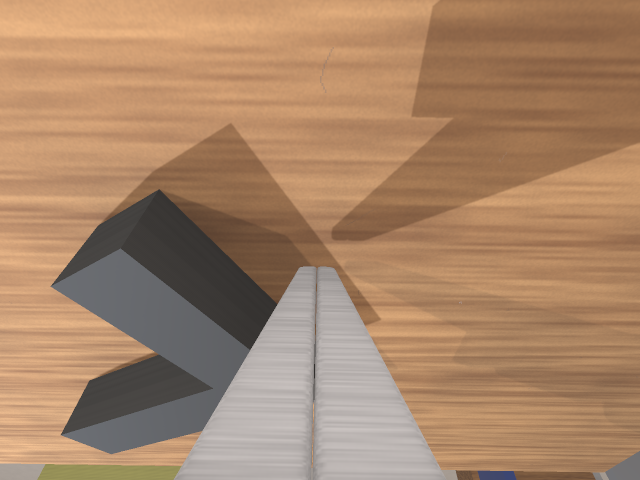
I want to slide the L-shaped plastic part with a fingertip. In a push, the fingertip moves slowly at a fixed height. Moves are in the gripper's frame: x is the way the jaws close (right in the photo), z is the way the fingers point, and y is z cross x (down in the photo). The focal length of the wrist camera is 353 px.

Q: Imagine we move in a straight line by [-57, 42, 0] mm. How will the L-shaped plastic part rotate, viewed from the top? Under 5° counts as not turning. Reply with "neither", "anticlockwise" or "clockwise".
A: anticlockwise
